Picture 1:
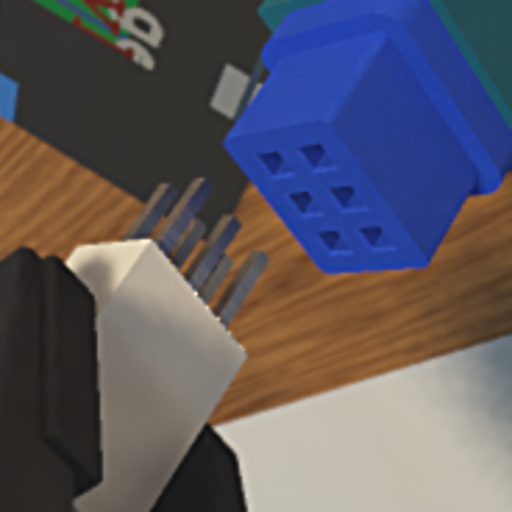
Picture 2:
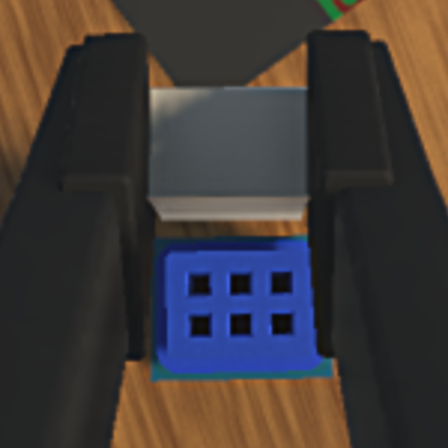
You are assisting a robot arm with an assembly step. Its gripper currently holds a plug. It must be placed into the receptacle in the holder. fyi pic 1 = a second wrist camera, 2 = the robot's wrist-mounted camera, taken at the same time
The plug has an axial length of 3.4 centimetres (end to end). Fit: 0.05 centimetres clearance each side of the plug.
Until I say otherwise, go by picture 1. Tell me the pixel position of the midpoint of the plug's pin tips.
(215, 222)
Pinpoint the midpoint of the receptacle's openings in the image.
(324, 202)
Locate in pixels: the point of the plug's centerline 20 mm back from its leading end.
(112, 373)
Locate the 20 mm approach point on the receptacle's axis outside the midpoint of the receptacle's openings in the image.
(217, 370)
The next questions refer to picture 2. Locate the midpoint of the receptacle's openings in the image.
(239, 303)
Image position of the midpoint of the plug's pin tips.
(233, 182)
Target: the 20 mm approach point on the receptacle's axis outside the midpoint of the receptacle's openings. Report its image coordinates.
(238, 297)
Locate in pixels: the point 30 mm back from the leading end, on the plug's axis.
(228, 147)
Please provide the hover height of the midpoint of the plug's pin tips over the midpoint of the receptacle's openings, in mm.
0 mm
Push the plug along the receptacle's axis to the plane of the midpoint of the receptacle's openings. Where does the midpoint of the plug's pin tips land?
(233, 183)
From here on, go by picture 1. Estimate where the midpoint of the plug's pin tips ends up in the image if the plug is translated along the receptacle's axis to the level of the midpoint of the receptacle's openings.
(215, 221)
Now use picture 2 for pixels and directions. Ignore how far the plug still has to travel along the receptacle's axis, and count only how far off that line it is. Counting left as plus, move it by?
-1 mm
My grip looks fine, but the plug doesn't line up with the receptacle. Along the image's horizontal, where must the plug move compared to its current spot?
To the right of it.
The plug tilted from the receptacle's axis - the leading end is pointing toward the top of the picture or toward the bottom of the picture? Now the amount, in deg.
0°
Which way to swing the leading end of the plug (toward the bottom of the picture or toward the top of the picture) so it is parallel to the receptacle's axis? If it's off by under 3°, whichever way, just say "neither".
neither
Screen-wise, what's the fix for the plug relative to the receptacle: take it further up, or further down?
Take it further down on the screen.
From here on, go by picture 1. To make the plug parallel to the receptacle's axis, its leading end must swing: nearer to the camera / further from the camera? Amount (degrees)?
0°
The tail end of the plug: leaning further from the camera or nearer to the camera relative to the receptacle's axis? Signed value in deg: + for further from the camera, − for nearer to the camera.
0
